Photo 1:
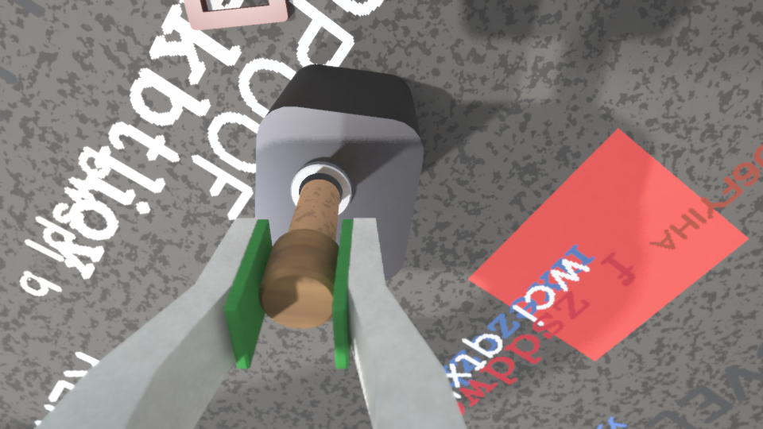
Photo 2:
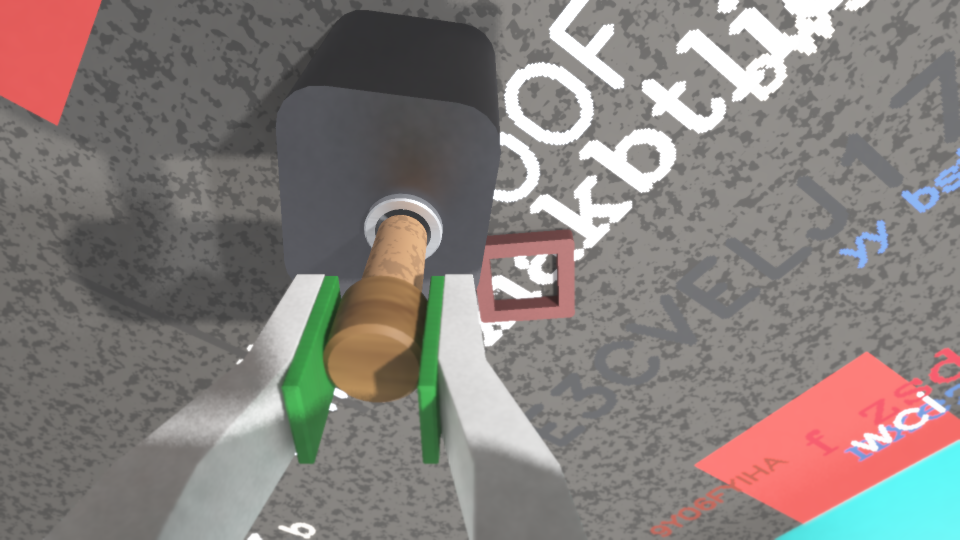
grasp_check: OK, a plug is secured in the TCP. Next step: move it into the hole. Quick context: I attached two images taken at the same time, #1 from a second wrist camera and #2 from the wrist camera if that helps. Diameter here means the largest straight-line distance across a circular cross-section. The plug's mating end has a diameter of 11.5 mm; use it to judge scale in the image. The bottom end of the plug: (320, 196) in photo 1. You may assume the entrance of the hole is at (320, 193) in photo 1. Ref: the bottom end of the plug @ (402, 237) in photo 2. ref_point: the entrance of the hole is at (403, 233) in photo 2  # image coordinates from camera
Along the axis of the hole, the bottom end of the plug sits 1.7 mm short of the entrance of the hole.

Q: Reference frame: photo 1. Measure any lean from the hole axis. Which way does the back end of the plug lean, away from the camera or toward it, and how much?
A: Away from the camera, 4 degrees.

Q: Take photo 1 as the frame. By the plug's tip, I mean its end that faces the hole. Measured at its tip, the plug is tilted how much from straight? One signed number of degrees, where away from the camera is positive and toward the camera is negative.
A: -4°

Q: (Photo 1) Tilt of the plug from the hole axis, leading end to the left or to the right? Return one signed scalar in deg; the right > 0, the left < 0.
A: -1

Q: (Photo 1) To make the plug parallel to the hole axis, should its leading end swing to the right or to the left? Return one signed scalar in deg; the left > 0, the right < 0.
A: -1

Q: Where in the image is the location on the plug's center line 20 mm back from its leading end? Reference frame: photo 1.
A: (311, 239)

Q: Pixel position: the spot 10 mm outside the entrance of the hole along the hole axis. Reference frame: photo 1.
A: (316, 210)

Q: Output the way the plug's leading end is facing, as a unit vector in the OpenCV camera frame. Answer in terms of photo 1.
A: [0.00, -0.54, 0.84]

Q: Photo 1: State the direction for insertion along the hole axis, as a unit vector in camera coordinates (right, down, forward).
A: [0.00, -0.47, 0.88]

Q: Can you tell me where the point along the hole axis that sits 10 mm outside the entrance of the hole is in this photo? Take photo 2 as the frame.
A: (398, 260)

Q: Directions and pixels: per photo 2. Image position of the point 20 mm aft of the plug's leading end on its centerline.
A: (390, 290)

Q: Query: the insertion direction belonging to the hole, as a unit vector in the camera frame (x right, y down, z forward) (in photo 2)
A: [0.00, -0.60, 0.80]

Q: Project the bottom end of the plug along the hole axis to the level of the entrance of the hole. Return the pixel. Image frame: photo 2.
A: (402, 232)

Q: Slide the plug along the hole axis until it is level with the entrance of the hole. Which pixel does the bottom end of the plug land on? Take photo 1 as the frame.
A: (320, 193)
